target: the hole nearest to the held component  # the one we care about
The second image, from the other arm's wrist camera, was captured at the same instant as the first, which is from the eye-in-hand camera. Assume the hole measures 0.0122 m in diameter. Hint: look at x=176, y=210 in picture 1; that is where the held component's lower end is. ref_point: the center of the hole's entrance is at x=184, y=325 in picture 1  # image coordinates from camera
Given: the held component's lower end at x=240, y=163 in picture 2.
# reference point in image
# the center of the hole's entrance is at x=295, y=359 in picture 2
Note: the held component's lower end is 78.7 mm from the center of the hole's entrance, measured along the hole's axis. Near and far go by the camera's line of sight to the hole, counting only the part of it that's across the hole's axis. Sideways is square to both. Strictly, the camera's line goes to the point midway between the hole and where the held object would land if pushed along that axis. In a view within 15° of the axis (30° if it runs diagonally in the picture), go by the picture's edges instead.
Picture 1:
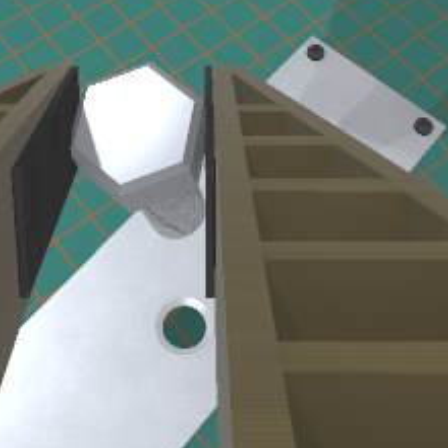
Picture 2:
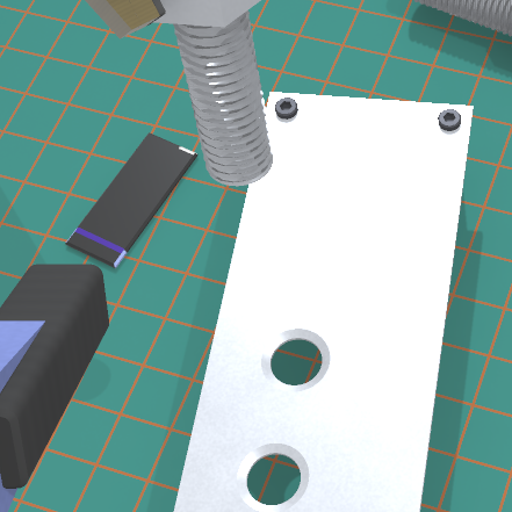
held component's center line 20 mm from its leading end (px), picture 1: x=162, y=180
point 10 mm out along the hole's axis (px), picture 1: x=184, y=314
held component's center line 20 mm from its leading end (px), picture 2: x=222, y=75
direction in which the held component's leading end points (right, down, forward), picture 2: [0.02, 0.63, 0.78]
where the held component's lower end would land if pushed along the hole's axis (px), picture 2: x=304, y=353
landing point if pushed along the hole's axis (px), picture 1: x=174, y=326
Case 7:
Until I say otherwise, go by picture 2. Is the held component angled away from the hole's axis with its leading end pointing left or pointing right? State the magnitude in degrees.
6° left
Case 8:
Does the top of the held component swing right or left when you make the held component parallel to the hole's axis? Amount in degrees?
6° left
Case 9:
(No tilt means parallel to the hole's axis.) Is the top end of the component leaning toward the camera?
No
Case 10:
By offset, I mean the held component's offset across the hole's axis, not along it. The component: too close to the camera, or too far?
Too far
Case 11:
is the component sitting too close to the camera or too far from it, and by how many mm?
too far from the camera, 0.8 mm
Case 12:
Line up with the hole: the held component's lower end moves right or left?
left
